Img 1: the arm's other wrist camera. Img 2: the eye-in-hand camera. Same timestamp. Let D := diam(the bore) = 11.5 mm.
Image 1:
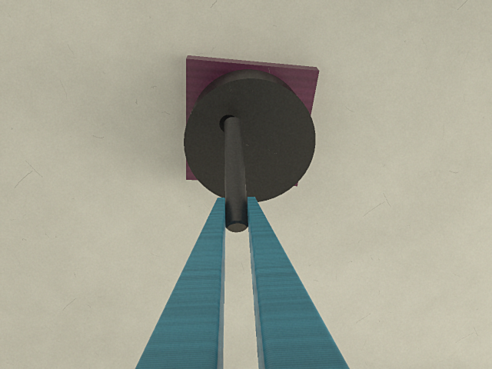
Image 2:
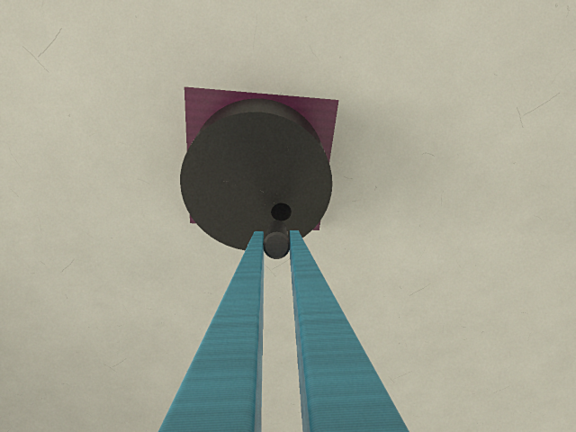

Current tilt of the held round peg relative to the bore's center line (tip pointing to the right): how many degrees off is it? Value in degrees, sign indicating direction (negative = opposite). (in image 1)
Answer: -1
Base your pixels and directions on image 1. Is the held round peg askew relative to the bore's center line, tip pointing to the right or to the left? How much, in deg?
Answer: left, 1°
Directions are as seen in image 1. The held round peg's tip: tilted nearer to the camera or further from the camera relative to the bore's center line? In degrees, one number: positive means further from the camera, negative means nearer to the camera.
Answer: -25
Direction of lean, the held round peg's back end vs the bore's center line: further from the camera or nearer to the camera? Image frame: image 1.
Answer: further
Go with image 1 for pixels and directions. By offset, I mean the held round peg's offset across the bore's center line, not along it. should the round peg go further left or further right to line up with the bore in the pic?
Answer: further left
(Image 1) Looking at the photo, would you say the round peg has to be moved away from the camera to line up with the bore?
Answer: Yes
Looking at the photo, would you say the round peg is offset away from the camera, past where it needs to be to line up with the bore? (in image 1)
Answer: No
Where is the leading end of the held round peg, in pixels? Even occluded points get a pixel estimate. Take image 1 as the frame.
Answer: (232, 122)
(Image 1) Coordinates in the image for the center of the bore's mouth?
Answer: (228, 124)
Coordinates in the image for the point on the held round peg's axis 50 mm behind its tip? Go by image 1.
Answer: (235, 196)
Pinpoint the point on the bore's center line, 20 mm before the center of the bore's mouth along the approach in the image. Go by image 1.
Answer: (228, 135)
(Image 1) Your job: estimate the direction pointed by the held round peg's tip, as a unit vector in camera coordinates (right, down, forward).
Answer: [-0.05, -0.80, 0.59]
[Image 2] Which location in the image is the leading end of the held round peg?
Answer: (277, 229)
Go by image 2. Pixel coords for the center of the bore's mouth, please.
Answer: (281, 212)
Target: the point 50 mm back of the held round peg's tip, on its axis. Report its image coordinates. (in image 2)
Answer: (276, 240)
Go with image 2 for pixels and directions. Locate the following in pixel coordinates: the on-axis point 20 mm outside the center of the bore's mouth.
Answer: (282, 230)
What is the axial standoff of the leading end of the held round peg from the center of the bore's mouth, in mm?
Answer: 11 mm
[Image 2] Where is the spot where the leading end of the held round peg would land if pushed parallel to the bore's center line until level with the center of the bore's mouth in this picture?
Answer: (276, 219)
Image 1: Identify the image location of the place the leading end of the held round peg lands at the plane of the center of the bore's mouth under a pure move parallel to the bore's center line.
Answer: (232, 116)
